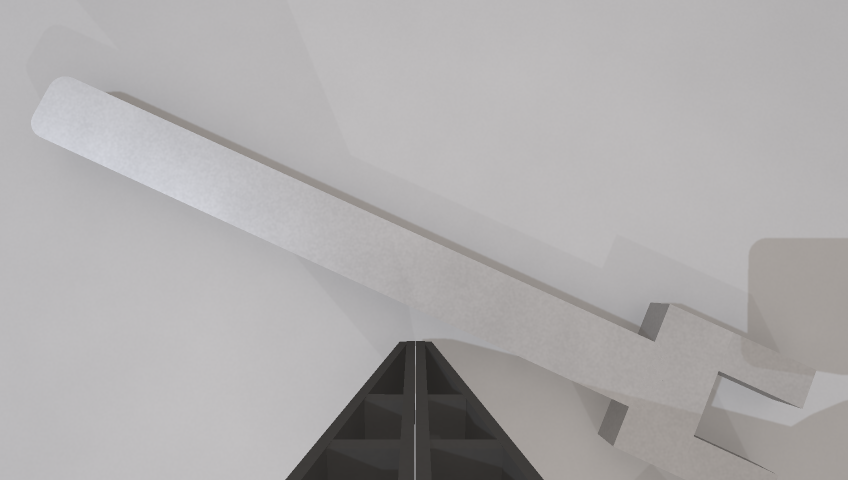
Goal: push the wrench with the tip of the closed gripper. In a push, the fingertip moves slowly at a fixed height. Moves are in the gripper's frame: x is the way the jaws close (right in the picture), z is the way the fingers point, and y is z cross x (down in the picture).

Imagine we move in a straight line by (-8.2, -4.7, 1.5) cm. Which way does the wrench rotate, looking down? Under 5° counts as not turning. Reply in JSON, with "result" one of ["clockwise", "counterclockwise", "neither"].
{"result": "neither"}

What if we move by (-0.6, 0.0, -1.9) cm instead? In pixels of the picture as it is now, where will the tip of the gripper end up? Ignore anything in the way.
(385, 411)

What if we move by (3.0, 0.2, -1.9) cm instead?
(567, 422)
